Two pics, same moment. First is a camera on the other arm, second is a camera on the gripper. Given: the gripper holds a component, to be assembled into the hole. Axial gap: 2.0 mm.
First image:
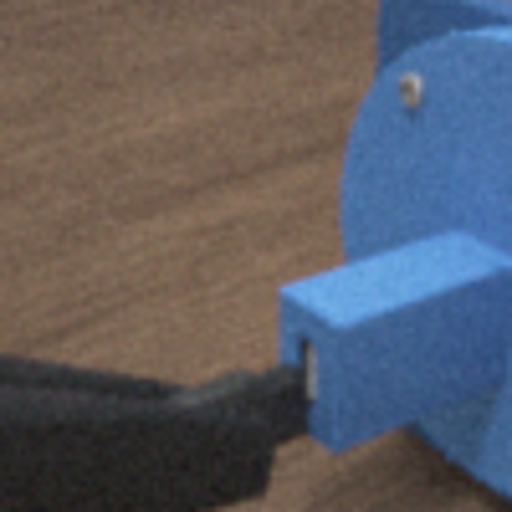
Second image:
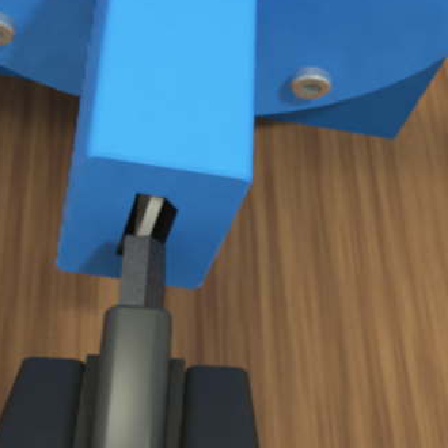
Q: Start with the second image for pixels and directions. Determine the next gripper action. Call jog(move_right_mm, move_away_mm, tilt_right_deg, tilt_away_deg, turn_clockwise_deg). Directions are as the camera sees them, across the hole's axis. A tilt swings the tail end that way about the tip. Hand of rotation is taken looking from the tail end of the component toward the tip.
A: jog(-0.2, -4.7, 0, 0, 11)
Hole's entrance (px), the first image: (306, 372)
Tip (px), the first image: (300, 400)
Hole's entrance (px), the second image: (147, 228)
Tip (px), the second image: (146, 264)
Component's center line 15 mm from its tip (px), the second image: (134, 394)
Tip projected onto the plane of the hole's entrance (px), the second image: (147, 248)
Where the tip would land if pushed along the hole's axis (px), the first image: (309, 396)
